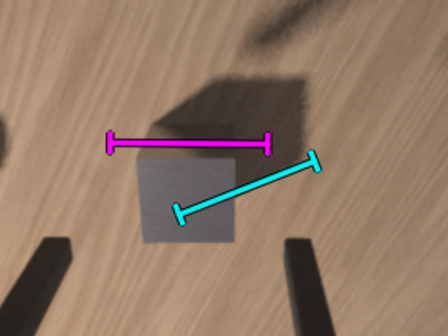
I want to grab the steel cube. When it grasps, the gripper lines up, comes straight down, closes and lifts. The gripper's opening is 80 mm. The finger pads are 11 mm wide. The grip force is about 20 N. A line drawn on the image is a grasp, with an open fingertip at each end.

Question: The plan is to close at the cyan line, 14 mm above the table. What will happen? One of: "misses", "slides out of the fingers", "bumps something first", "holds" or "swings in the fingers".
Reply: bumps something first
